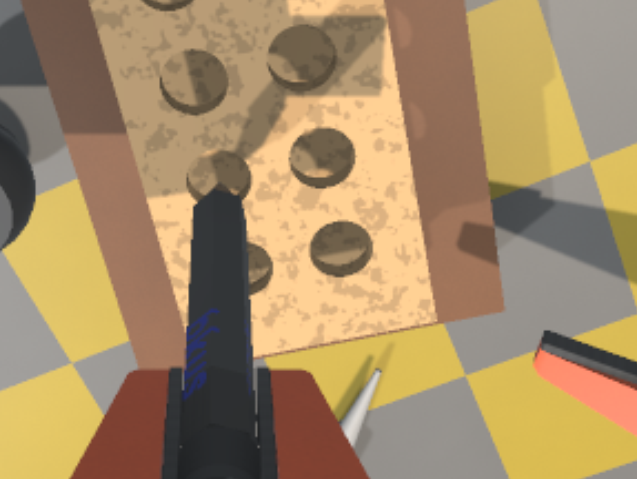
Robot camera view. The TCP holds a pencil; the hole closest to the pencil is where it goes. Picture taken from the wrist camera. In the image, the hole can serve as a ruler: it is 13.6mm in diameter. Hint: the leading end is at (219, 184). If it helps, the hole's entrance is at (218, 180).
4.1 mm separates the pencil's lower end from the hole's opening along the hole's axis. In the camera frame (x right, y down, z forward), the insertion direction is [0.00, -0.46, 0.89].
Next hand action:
It's lined up and straight, so push it straight in.
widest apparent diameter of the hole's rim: 66 px
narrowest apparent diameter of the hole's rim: 60 px
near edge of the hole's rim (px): (219, 149)
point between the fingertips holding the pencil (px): (219, 382)
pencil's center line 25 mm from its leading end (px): (219, 241)
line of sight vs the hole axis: 24°
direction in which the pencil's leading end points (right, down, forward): [0.00, -0.46, 0.89]
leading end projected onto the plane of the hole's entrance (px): (219, 176)
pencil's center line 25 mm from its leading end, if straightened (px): (219, 242)
